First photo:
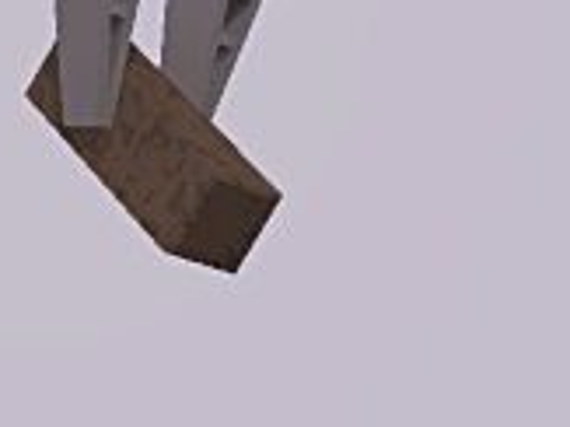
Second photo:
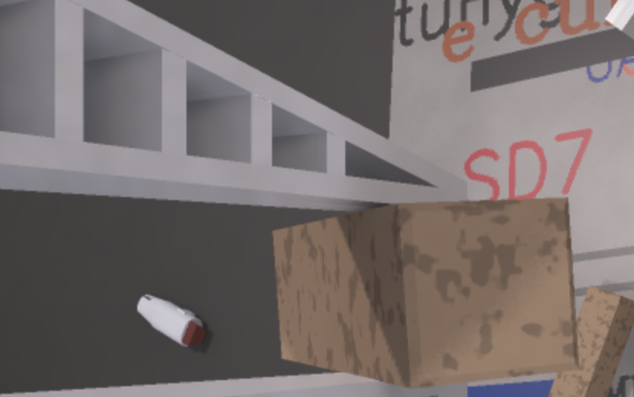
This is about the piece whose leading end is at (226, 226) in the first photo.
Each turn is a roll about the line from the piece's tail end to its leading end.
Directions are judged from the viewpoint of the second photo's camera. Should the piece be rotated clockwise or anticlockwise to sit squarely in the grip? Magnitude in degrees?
Clockwise, 4°
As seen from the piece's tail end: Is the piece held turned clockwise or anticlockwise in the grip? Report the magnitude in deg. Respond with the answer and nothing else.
Anticlockwise, 4°
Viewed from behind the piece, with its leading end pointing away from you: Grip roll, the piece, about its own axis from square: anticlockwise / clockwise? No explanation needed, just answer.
Anticlockwise
